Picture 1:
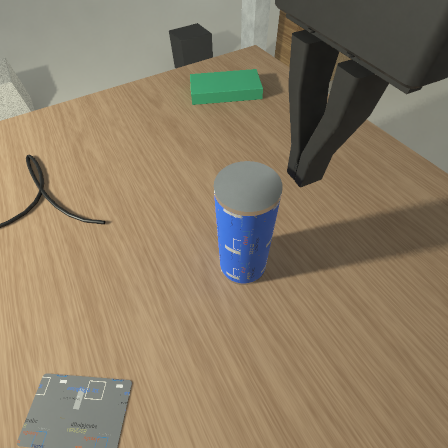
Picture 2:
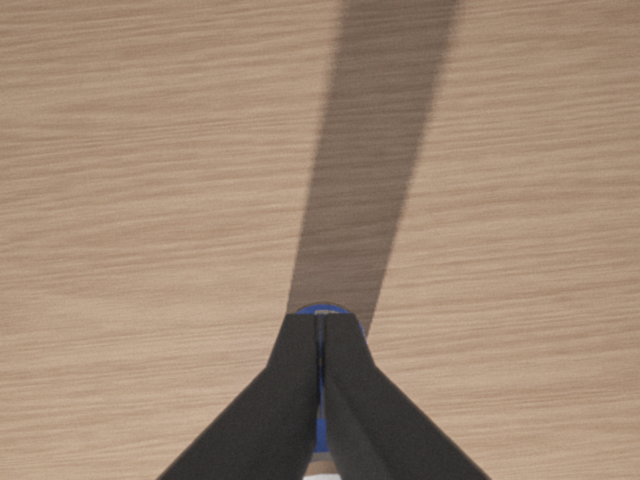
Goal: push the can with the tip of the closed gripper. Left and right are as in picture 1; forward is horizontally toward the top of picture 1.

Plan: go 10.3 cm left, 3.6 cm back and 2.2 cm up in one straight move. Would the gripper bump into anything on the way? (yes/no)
yes
